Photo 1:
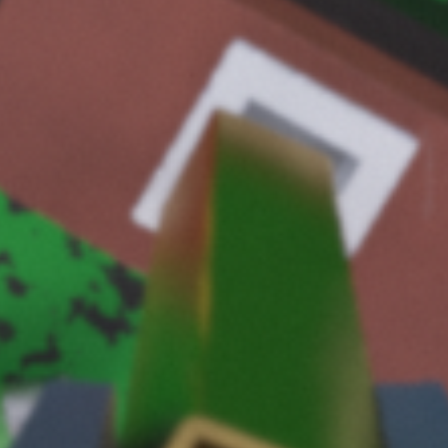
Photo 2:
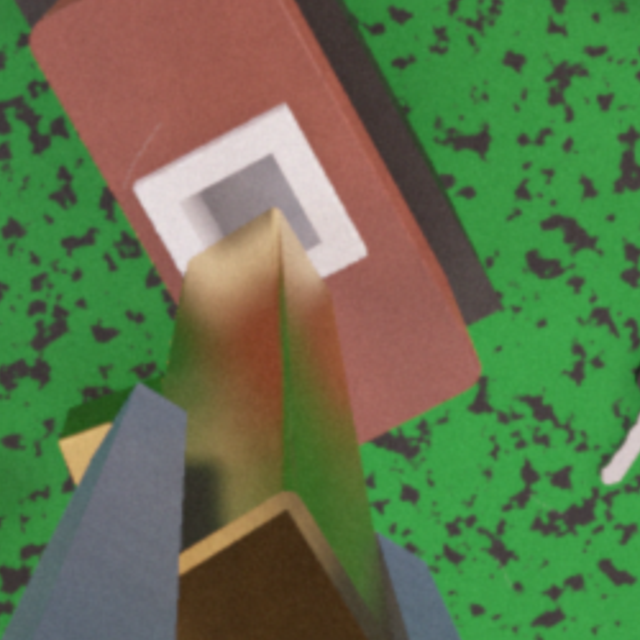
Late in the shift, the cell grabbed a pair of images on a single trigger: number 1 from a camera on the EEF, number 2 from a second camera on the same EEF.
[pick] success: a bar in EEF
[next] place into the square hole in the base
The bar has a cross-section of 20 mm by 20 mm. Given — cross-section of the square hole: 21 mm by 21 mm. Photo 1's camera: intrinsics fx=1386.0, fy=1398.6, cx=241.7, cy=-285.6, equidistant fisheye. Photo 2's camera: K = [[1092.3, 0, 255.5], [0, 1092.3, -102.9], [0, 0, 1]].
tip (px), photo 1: [245, 188]
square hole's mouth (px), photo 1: [273, 183]
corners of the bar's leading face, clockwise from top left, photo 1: [214, 103], [335, 159], [275, 270], [156, 216]
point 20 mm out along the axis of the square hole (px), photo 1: [268, 216]
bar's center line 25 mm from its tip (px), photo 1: [245, 249]
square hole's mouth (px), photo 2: [250, 222]
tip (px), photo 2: [258, 280]
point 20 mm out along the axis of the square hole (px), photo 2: [250, 266]
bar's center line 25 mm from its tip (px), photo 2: [258, 334]
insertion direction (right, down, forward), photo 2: [0.00, -0.10, 1.00]
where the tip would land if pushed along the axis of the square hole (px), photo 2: [258, 244]
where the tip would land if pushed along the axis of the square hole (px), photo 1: [251, 164]
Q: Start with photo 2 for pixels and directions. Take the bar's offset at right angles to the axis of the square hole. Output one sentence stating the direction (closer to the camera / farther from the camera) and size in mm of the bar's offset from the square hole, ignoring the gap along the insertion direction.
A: The bar is 4.6 mm farther from the camera.
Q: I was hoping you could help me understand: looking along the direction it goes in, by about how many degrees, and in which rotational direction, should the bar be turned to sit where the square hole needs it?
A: 3° clockwise
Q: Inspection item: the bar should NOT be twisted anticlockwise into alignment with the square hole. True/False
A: True
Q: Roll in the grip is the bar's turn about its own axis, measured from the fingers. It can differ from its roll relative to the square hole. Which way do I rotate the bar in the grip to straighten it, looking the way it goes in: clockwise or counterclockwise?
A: counterclockwise
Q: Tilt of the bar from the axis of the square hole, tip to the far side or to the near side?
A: far side
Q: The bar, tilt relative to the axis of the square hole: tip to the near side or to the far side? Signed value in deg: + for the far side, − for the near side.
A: 6
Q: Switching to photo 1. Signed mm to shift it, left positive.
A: -3.7 mm
